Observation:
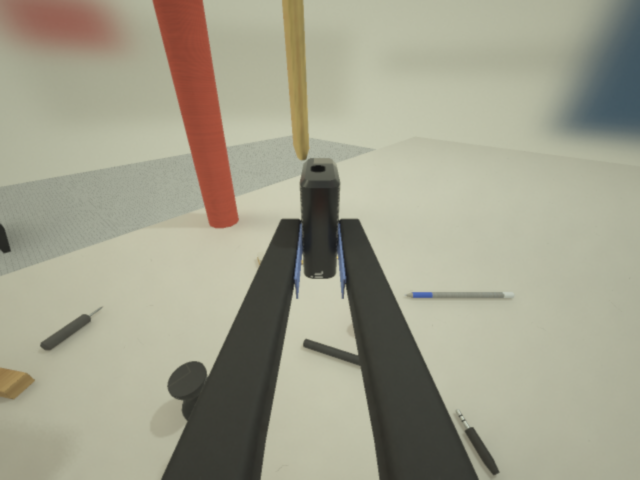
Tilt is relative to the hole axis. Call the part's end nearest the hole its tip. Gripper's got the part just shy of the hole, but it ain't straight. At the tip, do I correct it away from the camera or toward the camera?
Toward
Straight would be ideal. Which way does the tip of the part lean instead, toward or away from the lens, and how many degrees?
Away from the lens, 6.5°
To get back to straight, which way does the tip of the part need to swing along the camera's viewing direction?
Toward the camera
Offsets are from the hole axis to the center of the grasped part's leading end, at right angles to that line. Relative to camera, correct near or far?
Far
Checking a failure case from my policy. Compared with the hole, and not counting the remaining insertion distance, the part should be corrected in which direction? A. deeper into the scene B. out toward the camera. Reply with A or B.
A
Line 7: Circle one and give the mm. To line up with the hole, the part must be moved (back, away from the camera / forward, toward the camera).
Back, away from the camera, 4.1 mm
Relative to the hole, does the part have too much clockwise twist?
No.
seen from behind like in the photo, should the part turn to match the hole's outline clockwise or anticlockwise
clockwise
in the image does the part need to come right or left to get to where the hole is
right
